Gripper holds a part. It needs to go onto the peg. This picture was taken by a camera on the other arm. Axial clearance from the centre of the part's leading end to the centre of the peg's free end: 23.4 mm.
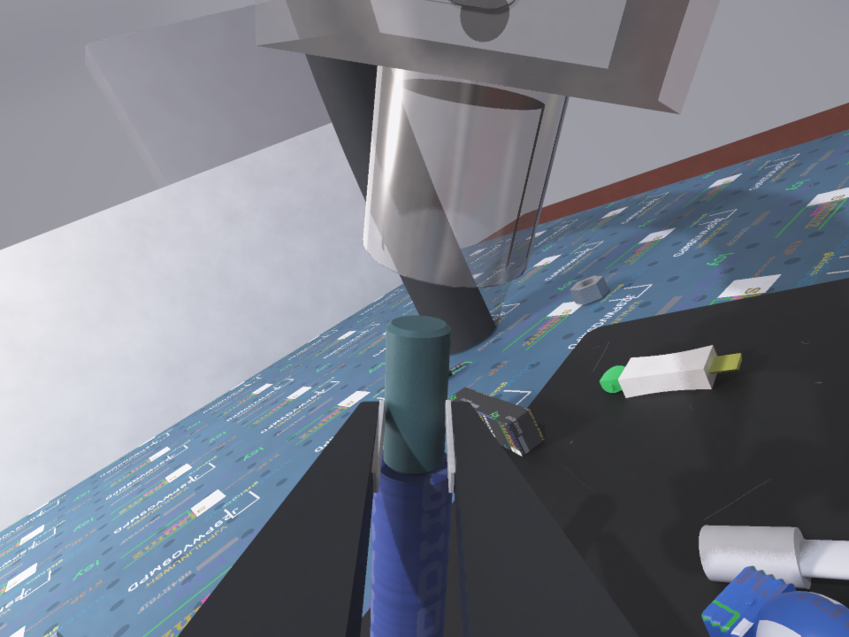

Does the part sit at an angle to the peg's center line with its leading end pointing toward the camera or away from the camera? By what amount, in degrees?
away, 14°
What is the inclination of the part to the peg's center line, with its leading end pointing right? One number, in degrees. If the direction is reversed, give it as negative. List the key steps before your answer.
Leading end at (445, 250)
20 mm back along its center line: (475, 67)
If it were straight, that would be at (454, 66)
The difference has a component of 18.9 px right
At about 9.61 px/mm, that's 18.9 / 9.61 = 2.0 mm
Its rear end leans asin(2.0 / 20) = 6° that way, so its leading end points left
Final answer: -6
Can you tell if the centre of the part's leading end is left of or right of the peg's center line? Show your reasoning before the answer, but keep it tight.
Leading end at (445, 250), peg at (418, 322)
Gap along the axis ≈ 23.4 mm
Pushed straight on, it lands at (436, 430)
Its miss has a component of 20.9 px right
Scale that way ≈ 5.81 px/mm
Offset = 20.9 / 5.81 = 3.6 mm
Final answer: right
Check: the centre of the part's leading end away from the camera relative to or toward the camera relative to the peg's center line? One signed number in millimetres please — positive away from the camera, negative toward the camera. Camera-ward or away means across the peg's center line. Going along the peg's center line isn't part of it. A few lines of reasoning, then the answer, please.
Leading end at (445, 250), peg at (418, 322)
Gap along the axis ≈ 23.4 mm
Pushed straight on, it lands at (436, 430)
Its miss has a component of 99.8 px toward the camera
Scale that way ≈ 2.05 px/mm
Offset = 99.8 / 2.05 = 48.7 mm
Final answer: -48.7
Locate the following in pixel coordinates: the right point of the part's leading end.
(526, 261)
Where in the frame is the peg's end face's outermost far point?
(419, 315)
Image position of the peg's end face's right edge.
(446, 324)
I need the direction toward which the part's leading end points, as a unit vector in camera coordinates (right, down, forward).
[-0.13, 0.86, 0.50]
